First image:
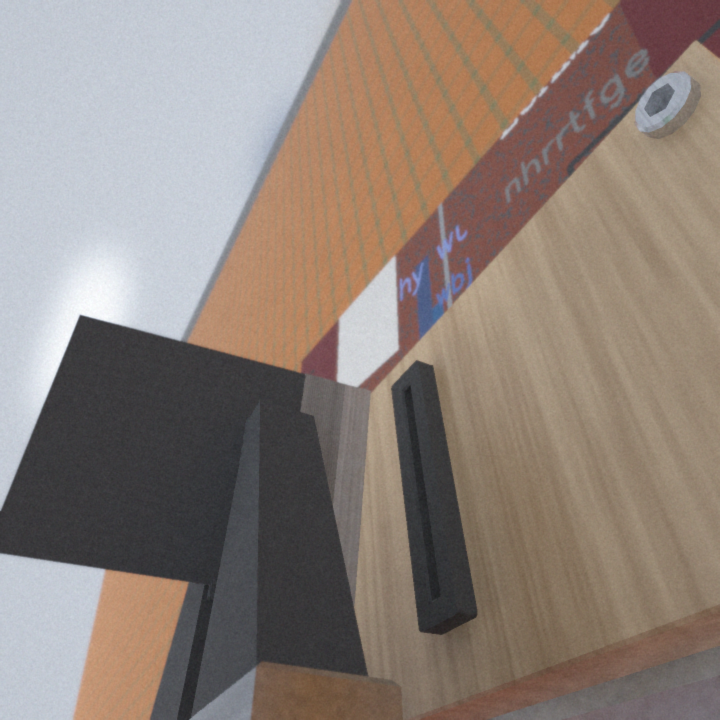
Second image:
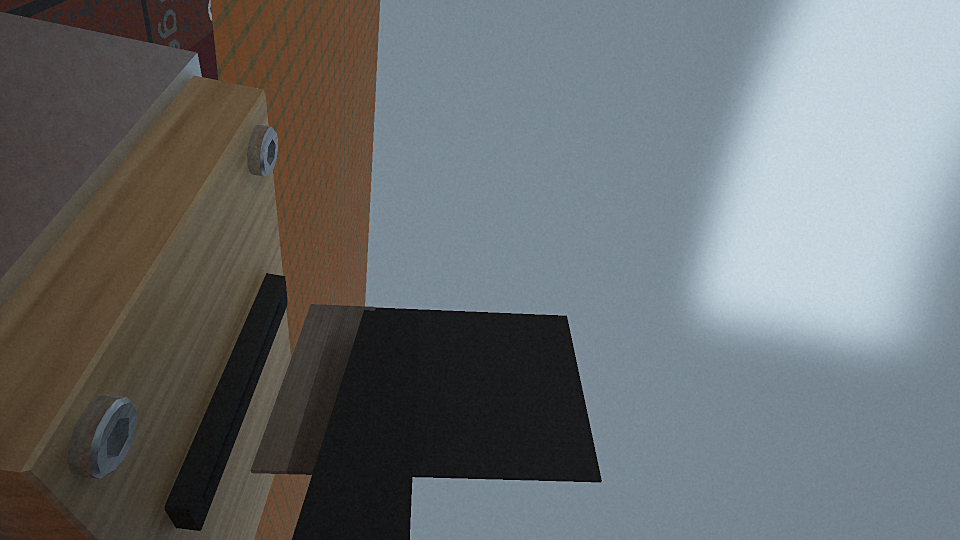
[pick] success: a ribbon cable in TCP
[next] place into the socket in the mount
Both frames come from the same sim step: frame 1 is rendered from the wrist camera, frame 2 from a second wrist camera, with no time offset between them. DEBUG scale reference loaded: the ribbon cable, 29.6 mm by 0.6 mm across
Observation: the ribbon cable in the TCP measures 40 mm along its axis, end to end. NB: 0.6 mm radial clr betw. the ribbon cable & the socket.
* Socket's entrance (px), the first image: [418, 479]
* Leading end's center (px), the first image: [362, 488]
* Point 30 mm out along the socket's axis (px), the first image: [195, 423]
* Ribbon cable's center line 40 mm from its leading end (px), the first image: [39, 419]
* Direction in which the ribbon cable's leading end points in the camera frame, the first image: [0.92, 0.26, 0.28]
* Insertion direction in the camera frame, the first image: [0.87, 0.29, 0.41]
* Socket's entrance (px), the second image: [248, 387]
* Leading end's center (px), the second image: [285, 375]
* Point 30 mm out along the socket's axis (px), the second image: [458, 419]
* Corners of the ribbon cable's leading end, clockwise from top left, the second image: [309, 306], [310, 309], [253, 468], [252, 464]
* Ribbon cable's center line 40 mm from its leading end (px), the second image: [579, 386]
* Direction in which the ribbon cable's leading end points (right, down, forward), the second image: [-1.00, -0.05, -0.05]
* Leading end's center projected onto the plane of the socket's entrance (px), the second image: [243, 368]
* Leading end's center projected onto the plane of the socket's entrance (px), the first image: [397, 496]
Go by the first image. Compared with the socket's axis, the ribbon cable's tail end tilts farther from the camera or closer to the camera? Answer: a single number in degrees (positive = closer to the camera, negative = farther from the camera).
-8
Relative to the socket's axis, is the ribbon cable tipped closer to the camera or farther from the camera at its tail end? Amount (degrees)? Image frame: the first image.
Farther, 8°
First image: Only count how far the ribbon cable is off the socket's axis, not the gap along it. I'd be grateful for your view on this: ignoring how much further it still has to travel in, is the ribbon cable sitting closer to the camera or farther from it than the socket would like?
farther
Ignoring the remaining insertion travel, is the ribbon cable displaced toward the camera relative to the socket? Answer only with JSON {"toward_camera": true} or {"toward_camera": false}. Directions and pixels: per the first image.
{"toward_camera": false}
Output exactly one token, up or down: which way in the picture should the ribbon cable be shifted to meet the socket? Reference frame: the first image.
up
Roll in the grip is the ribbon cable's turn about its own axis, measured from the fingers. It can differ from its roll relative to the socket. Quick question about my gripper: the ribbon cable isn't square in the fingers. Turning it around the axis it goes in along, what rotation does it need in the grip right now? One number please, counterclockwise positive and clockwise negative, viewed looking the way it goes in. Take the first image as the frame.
12°
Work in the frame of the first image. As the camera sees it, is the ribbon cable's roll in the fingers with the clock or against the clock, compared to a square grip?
with the clock
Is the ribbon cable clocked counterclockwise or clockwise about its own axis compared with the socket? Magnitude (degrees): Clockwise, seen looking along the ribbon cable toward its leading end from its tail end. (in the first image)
Clockwise, 12°
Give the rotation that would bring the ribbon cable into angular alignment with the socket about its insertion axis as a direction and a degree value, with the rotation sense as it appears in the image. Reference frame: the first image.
anticlockwise 12 deg
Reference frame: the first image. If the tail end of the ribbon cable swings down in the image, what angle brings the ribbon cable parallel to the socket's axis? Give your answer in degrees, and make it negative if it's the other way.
-1
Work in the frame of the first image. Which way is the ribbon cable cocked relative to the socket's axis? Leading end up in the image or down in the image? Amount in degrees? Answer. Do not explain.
Up, 1°
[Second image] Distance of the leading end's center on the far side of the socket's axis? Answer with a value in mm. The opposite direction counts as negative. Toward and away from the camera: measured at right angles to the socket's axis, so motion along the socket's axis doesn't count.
-4.5
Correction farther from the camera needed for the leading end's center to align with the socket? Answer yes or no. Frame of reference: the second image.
Yes
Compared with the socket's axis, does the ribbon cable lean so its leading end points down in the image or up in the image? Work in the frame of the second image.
Down
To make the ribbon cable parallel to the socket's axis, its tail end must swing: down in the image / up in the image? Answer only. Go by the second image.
Down
